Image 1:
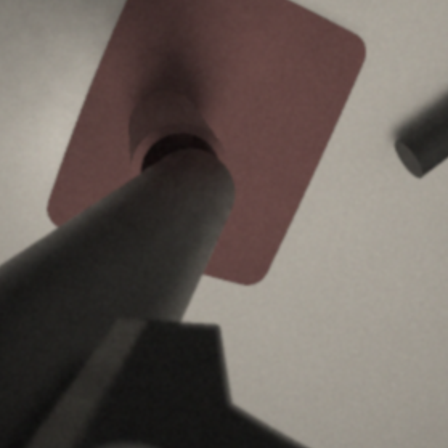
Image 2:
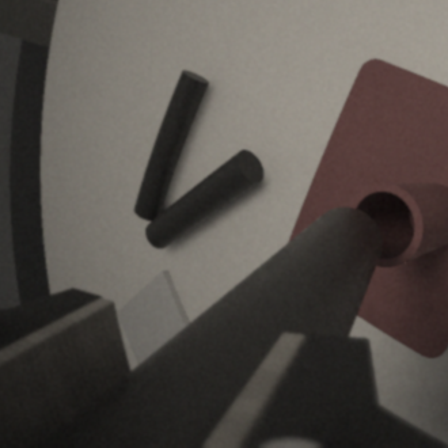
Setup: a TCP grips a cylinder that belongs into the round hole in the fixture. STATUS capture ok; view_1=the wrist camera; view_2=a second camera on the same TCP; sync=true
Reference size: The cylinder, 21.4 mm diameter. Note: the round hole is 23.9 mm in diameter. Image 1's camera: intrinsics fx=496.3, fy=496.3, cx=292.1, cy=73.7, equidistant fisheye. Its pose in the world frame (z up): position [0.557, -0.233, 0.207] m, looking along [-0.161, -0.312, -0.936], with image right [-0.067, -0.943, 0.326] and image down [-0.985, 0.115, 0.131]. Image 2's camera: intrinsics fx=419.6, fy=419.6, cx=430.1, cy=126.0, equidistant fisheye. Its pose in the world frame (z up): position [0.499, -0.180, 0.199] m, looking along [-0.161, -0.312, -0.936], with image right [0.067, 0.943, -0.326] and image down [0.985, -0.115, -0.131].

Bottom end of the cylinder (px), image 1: (192, 191)
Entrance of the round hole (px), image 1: (180, 172)
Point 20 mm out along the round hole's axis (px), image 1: (189, 196)
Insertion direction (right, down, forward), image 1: [-0.33, -0.13, 0.94]
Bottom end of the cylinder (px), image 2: (346, 242)
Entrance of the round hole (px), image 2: (382, 225)
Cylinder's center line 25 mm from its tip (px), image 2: (326, 270)
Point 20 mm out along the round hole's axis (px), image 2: (353, 230)
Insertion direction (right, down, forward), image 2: [0.33, 0.13, 0.94]
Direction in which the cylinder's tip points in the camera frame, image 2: [0.00, 0.00, 1.00]
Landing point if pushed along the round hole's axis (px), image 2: (381, 234)
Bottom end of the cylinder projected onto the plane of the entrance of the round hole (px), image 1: (181, 162)
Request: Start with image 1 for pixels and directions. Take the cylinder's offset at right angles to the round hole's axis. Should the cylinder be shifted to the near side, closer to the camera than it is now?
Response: No
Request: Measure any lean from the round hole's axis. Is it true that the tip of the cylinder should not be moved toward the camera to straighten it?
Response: No
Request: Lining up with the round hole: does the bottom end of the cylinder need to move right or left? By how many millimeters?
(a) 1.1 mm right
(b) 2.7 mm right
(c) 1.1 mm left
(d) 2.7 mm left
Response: c
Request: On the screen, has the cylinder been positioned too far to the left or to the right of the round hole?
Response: It has been positioned too far to the right.
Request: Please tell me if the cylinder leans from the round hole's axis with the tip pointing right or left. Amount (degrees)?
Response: 16° right
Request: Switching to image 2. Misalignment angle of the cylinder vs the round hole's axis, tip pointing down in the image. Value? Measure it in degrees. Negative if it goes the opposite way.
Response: -12
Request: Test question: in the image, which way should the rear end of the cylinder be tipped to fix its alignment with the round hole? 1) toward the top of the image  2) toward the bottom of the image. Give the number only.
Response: 1
